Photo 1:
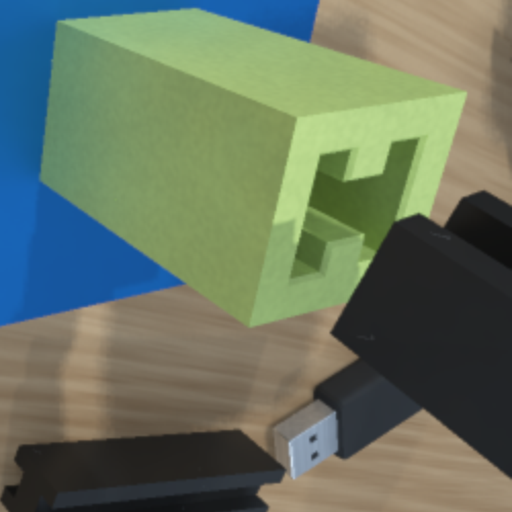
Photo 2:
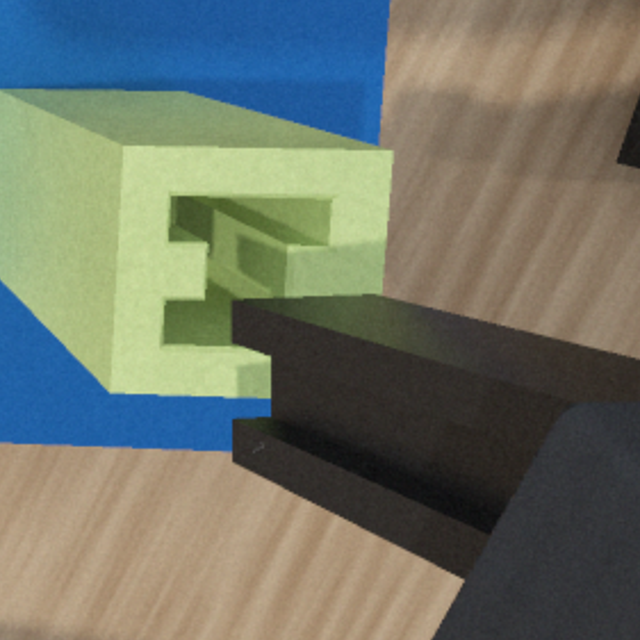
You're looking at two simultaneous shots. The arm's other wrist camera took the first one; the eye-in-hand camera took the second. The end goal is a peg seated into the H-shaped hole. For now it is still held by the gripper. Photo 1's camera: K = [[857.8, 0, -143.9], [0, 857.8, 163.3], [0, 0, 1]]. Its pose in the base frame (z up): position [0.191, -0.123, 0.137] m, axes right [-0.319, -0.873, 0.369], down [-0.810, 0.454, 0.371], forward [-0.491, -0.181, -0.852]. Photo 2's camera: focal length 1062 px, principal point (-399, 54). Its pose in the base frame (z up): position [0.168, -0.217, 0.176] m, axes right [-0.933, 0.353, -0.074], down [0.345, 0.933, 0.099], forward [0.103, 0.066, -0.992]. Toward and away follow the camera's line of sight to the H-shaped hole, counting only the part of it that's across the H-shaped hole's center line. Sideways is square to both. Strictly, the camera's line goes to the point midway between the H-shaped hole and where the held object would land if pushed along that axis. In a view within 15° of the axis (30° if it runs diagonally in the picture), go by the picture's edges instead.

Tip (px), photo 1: (405, 262)
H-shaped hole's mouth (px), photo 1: (357, 210)
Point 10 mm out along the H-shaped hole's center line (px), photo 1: (462, 260)
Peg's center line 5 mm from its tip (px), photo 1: (464, 302)
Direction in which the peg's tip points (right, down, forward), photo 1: [-0.46, -0.54, 0.71]
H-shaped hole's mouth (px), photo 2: (248, 274)
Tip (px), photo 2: (304, 377)
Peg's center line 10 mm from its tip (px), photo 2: (427, 422)
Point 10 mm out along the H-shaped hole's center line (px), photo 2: (322, 316)
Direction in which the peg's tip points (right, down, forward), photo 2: [-0.14, 0.01, 0.99]
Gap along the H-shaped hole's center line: 9 mm
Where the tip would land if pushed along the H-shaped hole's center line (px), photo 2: (242, 334)
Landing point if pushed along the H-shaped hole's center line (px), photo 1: (317, 216)
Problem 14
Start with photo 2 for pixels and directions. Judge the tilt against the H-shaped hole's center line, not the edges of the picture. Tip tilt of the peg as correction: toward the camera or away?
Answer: As correction, the tip should be tilted 7° away from the camera.
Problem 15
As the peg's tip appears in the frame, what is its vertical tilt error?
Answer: Tip tilted down
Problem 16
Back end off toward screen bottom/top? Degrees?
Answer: Toward screen top, 12°
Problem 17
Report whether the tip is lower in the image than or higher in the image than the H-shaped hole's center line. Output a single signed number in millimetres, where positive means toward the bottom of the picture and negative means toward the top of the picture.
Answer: +4
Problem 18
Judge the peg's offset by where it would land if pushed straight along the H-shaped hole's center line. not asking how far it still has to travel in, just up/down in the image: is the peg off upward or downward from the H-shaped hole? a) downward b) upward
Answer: a
